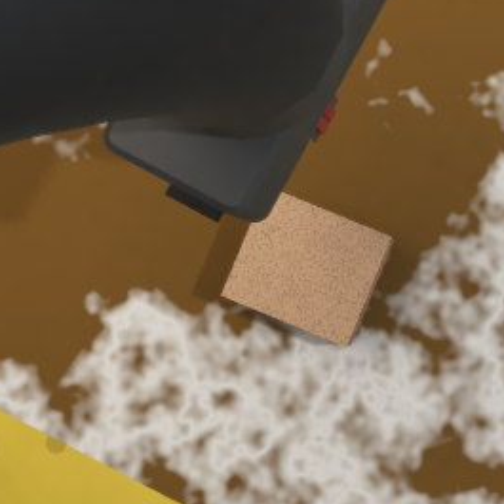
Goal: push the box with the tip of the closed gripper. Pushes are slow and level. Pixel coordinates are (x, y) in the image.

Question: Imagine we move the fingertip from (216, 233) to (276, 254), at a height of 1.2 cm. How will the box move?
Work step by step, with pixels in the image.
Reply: In the image, it goes mostly right.
The center of mass is at (310, 266).
The push's line passes through the center of mass.
Pushing right, through the center of mass, slides it with almost no turn.
Answer: It slides along with almost no turn.
